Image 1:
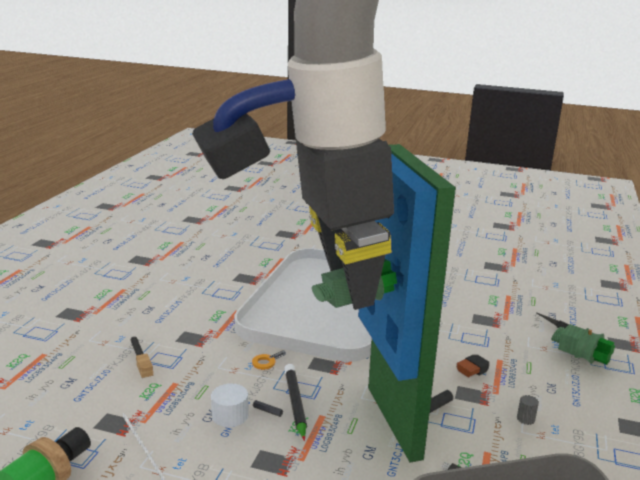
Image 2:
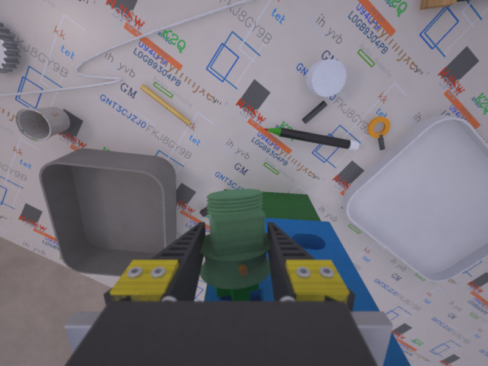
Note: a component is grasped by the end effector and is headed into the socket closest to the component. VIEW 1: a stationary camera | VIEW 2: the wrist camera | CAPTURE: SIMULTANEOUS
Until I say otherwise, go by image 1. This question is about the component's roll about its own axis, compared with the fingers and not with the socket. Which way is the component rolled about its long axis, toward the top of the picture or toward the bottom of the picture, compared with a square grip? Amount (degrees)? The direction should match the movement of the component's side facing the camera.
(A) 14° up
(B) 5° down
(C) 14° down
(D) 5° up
A
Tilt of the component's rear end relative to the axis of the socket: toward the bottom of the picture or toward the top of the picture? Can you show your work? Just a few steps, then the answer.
Tip at (390, 274)
50 mm back along its center line: (331, 289)
If it were straight, that would be at (329, 280)
The difference has a component of 9.3 px toward the bottom of the picture
At about 1.3 px/mm, that's 9.3 / 1.3 = 7.2 mm
Its rear end leans asin(7.2 / 50) = 8° that way, so its tip points toward the top of the picture
Answer: down
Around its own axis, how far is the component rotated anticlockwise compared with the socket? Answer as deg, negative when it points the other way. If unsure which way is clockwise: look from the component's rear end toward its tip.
14
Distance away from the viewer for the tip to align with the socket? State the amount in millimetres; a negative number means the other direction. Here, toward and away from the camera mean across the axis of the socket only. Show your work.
Image 1: tip at (390, 274), socket at (396, 274)
Image 2: tip at (236, 288), socket at (241, 293)
Let g be the gap along the axis, d the offset away from image 1's camera, and s the offset downward in image 1
s ≈ -0.5 mm
In image 1 it looks 5.0 mm out along the axis: 0.93 g + 0.35 d = 5.0
In image 2 it looks -3.4 mm across the axis (right is positive): 0.84 d - 0.53 s = -3.4
Solving: g = 7.0 mm, d = -4.4 mm
Answer: 4.4
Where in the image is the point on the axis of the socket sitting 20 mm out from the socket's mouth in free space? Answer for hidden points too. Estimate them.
(373, 276)
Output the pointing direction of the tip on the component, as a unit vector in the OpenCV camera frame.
[0.94, -0.23, 0.27]
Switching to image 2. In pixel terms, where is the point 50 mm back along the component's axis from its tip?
(235, 213)
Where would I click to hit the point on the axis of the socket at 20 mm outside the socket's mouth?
(243, 269)
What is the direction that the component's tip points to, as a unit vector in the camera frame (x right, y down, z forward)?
[0.00, 0.95, 0.31]
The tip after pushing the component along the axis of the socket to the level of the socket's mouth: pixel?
(235, 296)
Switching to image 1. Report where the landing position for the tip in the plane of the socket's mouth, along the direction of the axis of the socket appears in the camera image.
(398, 273)
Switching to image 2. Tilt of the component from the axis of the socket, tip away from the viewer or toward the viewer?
toward
